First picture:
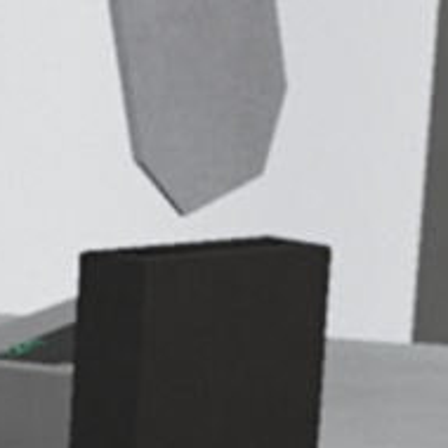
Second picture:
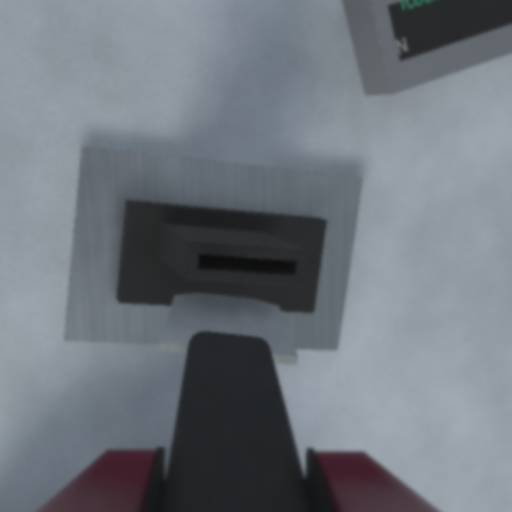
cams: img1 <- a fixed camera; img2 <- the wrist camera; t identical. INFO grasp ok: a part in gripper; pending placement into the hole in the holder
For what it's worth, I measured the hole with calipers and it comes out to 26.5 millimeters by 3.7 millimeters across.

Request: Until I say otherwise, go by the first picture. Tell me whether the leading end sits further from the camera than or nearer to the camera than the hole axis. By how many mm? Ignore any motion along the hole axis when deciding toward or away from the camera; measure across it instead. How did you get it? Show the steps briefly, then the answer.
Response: The first picture: leading end at (222, 195), hole at (209, 246)
The second picture: leading end at (226, 297), hole at (248, 264)
Let g be the gap along the axis, d the offset away from the first picture's camera, and s the offset to the right in the first picture
s ≈ 1.0 mm
In the first picture it looks 5.4 mm out along the axis: 0.99 g + 0.12 d = 5.4
In the second picture it looks 9.6 mm across the axis (down is positive): -0.89 d + 0.45 s = 9.6
Solving: g = 6.7 mm, d = -10.3 mm
=> nearer, 10.3 mm
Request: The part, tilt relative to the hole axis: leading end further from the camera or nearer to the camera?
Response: further
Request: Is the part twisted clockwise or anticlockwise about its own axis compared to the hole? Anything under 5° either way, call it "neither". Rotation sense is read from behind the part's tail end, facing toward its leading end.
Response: neither
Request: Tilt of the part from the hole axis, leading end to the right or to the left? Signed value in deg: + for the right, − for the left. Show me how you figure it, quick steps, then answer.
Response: Leading end at (222, 195)
10 mm back along its center line: (209, 104)
If it were straight, that would be at (228, 99)
The difference has a component of 18.6 px to the left
At about 9.52 px/mm, that's 18.6 / 9.52 = 2.0 mm
Its tail end leans asin(2.0 / 10) = 12° that way, so its leading end points to the right
=> 12
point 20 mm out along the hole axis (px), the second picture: (277, 281)
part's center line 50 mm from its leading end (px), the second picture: (228, 350)
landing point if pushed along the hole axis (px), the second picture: (218, 291)
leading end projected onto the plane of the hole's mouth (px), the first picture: (218, 259)
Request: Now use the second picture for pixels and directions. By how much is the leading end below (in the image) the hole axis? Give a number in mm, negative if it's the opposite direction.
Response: 6.4
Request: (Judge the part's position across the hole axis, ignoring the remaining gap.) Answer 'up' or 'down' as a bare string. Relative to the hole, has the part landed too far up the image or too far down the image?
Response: down
